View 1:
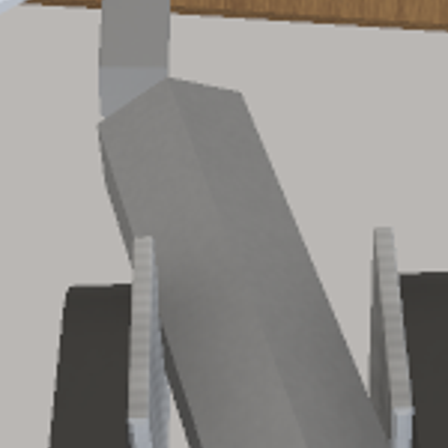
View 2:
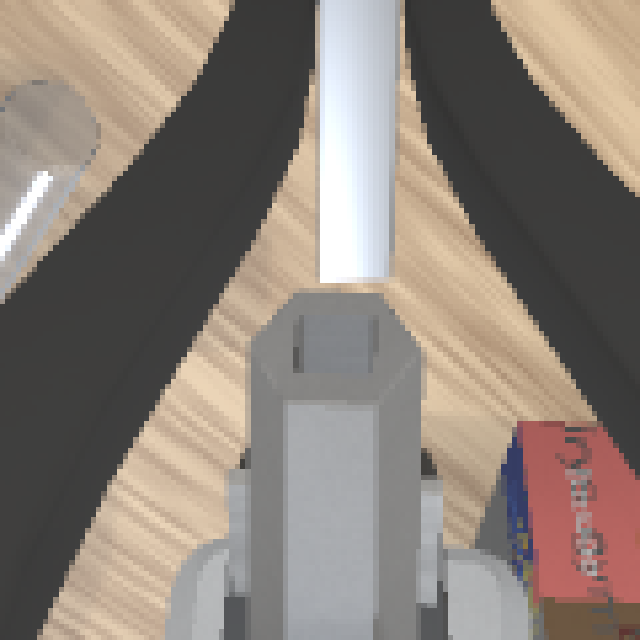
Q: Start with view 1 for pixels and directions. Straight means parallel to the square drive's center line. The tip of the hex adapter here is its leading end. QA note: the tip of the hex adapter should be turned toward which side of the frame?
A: Right
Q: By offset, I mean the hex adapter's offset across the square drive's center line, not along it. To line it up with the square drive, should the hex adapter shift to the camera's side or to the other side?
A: the other side
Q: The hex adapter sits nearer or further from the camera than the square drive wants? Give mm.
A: Nearer, 2 mm.
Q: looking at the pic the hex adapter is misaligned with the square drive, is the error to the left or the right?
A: to the right
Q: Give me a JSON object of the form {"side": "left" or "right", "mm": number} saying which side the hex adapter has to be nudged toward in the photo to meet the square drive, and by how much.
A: {"side": "left", "mm": 4}
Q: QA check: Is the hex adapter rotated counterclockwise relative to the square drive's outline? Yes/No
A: Yes
